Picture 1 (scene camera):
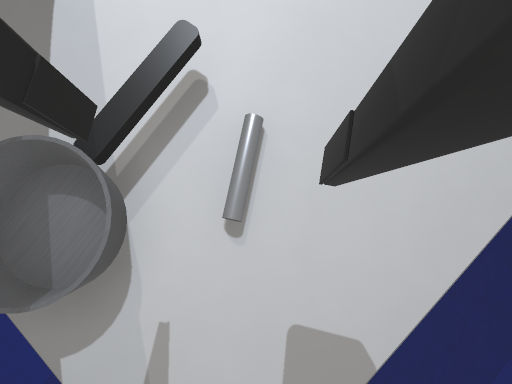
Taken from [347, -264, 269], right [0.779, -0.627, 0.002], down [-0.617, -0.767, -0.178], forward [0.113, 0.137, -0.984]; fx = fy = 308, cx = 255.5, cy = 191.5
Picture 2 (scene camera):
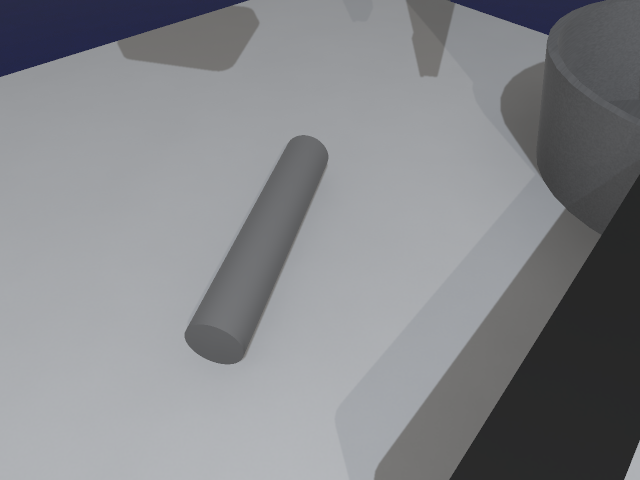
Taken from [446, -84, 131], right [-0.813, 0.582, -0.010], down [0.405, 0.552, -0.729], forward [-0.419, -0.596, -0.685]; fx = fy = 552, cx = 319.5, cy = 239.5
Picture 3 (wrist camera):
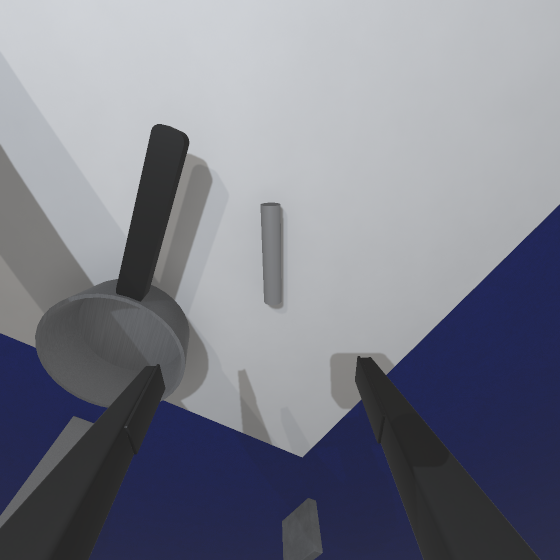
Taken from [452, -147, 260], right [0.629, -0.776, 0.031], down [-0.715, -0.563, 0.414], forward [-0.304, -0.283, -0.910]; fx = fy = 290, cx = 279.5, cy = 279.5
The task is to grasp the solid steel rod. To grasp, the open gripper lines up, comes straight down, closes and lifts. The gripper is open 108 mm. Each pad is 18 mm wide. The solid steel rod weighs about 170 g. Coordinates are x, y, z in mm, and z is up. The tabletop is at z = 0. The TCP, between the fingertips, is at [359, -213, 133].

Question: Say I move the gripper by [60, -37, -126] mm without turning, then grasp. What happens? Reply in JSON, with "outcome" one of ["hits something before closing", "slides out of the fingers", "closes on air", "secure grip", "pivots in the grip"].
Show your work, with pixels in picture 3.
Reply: Open fingertips: [277, 257] and [392, 253]
Their height above the table: 7 mm
Way in: a finger hits the solid steel rod at [271, 254].
Answer: {"outcome": "hits something before closing"}
